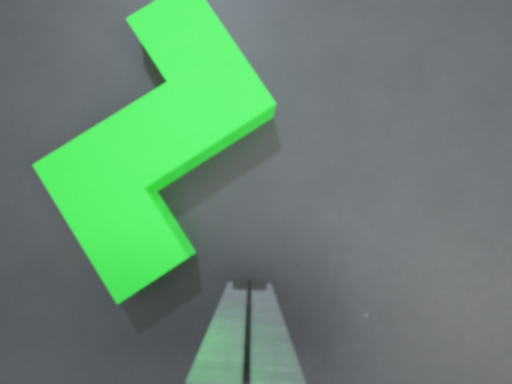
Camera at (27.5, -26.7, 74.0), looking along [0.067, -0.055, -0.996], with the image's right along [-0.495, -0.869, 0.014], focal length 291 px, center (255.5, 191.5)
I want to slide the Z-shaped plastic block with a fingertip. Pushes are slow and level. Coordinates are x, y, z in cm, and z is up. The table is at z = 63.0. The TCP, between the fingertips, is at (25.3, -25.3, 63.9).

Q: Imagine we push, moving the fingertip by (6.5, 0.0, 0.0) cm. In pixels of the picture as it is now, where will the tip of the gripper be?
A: (157, 132)

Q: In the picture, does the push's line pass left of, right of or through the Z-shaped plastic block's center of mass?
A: Through it

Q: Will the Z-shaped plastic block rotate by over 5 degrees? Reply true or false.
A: false
